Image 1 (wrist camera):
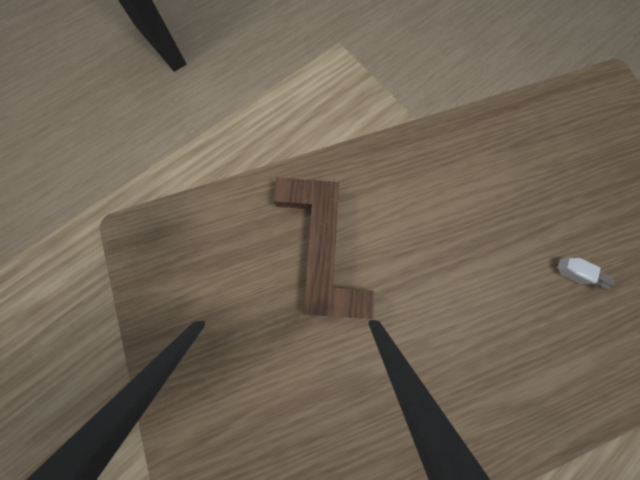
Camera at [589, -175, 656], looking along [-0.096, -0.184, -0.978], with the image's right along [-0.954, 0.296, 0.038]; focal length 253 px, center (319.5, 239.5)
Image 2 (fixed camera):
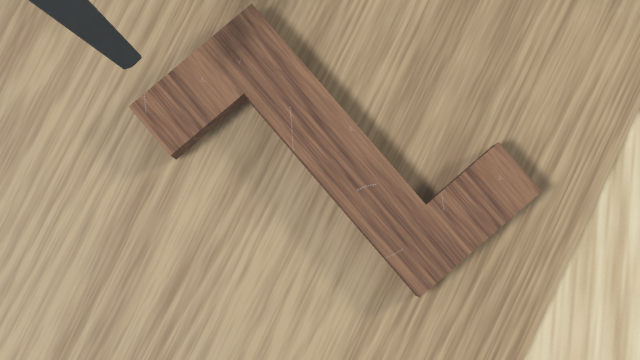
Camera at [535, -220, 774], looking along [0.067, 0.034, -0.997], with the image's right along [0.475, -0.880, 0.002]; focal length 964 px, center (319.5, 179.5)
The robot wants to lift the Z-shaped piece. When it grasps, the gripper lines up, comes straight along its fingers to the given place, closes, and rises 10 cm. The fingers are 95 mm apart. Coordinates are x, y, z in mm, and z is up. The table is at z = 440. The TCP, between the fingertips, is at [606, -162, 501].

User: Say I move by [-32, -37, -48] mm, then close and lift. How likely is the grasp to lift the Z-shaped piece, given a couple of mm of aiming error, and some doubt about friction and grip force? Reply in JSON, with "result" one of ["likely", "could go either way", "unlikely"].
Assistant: {"result": "could go either way"}

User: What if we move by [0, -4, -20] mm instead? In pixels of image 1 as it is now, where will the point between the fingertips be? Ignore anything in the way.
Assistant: [288, 312]

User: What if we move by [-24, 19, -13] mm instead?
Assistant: [335, 338]

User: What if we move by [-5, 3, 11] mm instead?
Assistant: [297, 328]

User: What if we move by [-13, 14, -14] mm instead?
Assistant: [316, 336]

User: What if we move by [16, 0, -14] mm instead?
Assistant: [265, 328]

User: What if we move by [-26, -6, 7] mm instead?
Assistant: [327, 300]
